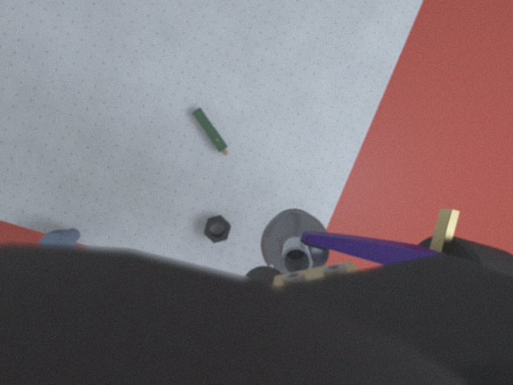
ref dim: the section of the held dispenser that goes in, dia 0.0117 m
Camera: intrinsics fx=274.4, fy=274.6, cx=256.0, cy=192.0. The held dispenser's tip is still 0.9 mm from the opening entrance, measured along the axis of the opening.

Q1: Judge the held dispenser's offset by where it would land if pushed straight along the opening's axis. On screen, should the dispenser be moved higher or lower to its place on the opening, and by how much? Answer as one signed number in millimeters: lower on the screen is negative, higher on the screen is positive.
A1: +2.8 mm
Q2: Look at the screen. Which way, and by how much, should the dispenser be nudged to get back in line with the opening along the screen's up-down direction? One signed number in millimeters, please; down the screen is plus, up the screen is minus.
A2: -2.8 mm
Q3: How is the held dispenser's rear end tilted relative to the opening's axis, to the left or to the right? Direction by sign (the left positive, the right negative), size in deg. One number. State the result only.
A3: 0
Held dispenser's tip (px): x=271, y=266
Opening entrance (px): x=296, y=262
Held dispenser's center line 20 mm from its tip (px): x=268, y=275
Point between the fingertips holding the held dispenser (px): x=257, y=315
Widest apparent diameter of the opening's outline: 26 px
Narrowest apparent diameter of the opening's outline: 25 px
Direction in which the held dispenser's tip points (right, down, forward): [0.12, 0.04, 0.99]
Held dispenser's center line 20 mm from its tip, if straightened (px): x=268, y=275
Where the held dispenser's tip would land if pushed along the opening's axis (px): x=271, y=266
